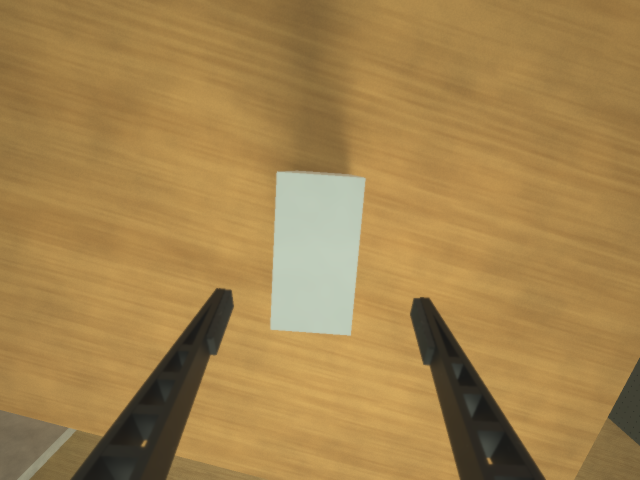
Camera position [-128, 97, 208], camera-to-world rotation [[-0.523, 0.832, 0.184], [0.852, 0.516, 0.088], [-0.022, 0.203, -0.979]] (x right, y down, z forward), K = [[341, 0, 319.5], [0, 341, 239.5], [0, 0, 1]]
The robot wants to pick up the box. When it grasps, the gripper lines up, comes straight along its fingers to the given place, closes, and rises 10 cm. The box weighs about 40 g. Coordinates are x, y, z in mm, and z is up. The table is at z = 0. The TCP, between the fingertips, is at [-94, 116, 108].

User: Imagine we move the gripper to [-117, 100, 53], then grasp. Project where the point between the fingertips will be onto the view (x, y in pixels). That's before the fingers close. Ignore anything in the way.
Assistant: [320, 196]

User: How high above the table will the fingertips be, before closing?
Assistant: 53 mm

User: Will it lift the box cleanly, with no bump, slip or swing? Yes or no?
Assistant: Yes

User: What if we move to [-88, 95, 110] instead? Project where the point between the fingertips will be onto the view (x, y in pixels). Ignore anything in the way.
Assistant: [251, 284]

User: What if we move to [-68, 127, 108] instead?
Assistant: [307, 379]

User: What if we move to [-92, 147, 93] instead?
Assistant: [392, 330]

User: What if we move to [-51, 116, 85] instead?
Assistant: [267, 364]

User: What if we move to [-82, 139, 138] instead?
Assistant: [377, 438]

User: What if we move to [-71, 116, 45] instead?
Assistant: [300, 290]

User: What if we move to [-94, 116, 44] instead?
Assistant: [324, 251]

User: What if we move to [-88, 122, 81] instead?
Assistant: [327, 292]
